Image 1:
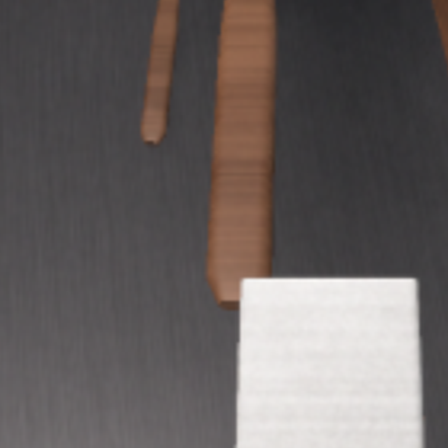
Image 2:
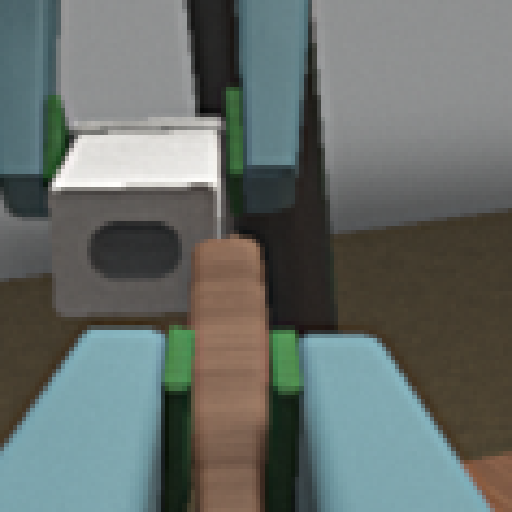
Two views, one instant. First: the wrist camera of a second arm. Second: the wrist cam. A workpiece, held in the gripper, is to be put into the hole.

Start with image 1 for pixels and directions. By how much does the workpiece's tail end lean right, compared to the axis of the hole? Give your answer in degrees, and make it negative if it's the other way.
-0.2
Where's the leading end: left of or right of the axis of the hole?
Left
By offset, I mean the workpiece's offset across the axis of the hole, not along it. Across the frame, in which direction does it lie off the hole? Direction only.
left
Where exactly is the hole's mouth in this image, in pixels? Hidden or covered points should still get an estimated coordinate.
(329, 309)
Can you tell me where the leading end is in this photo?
(238, 305)
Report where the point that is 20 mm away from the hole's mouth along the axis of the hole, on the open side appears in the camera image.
(328, 179)
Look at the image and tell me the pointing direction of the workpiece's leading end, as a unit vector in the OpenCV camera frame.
[0.00, 0.91, -0.42]
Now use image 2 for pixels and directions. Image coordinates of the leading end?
(225, 247)
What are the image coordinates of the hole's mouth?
(135, 250)
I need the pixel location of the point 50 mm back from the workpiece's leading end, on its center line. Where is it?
(227, 386)
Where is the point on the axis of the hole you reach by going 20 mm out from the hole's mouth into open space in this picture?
(124, 296)
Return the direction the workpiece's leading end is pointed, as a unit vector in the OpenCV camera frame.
[0.01, -0.23, 0.97]
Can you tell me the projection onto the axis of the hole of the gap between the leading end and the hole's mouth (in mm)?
0.5 mm
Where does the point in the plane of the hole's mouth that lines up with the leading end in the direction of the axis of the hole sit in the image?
(225, 246)
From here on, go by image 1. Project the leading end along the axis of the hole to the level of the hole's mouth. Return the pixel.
(238, 309)
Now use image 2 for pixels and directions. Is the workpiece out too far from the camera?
No
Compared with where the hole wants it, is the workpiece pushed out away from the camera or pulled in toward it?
Pulled in
